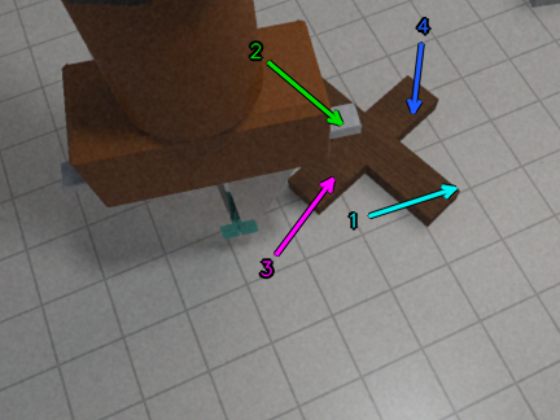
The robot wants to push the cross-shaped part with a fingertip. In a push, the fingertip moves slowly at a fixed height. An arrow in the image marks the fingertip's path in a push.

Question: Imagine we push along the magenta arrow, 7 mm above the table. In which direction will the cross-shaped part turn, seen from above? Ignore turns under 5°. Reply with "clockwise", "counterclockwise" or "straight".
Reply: straight
